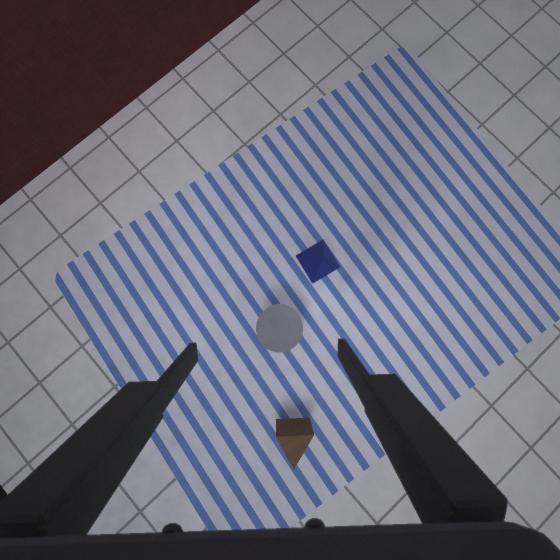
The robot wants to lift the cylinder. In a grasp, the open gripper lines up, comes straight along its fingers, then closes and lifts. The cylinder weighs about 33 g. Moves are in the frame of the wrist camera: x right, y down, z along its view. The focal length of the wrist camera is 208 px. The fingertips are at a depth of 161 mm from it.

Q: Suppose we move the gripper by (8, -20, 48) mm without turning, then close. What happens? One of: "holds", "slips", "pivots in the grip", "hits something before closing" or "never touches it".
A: holds

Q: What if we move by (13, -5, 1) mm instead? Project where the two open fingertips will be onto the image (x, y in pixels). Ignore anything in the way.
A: (214, 345) and (353, 341)

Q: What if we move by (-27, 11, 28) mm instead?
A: (179, 353) and (299, 349)
